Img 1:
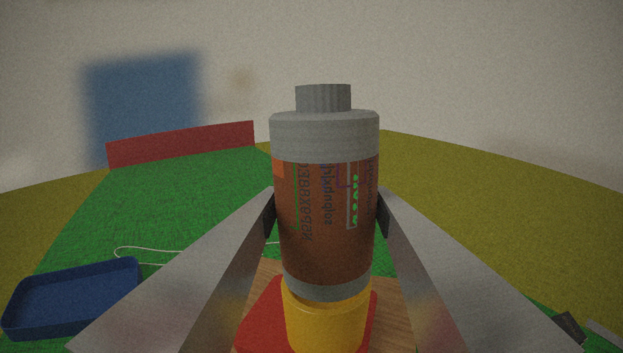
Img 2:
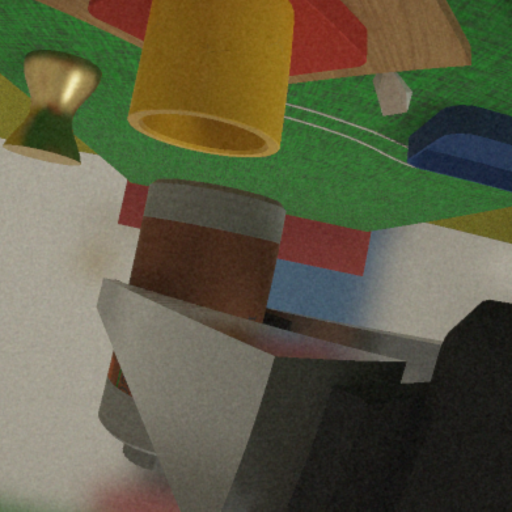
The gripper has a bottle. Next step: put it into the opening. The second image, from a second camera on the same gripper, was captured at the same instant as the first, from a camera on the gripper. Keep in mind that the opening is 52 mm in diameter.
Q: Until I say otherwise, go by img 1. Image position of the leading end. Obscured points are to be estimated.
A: [327, 274]

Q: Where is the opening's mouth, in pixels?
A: [326, 281]

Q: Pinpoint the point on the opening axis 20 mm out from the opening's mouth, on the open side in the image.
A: [326, 259]

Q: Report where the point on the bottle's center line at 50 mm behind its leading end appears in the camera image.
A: [326, 195]

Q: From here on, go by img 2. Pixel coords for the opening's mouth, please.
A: [203, 136]

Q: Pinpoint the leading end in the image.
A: [218, 193]

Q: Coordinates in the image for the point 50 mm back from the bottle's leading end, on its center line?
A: [189, 327]

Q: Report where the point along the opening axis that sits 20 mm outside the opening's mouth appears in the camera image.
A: [193, 183]

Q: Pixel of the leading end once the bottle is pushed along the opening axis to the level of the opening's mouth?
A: [230, 129]

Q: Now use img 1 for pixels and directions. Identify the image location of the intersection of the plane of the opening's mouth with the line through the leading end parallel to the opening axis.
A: [326, 302]

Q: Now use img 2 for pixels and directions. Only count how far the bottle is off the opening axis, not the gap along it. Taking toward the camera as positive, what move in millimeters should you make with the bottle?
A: -19.0 mm

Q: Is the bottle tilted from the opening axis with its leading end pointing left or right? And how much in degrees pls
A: left, 1 degree

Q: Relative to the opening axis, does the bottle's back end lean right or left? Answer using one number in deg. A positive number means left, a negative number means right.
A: -1

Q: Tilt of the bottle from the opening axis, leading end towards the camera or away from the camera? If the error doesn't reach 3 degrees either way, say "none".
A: none

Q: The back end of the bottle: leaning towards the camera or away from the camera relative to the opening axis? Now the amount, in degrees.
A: away, 1 degree
